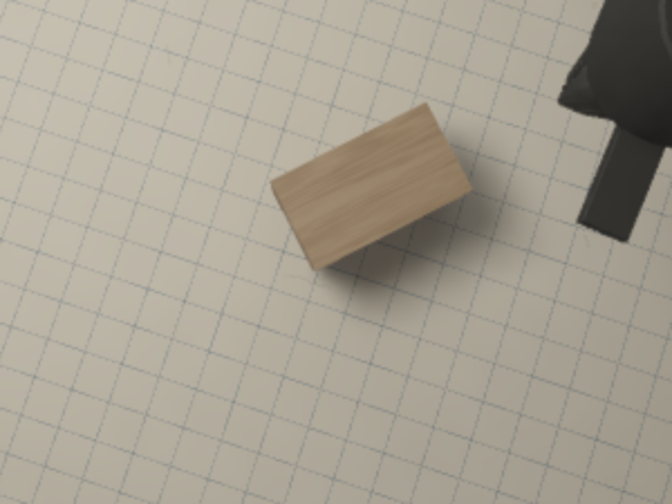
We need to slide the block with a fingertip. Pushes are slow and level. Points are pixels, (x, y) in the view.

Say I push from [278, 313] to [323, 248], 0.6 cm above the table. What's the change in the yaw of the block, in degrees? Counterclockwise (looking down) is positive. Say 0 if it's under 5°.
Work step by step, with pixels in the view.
In the view, it goes mostly up.
The center of mass is at [366, 190]. Projected to the push's height, it's at [361, 194].
The push's line passes through the center of mass.
Pushing up, through the center of mass, slides it with almost no turn.
Answer: 0
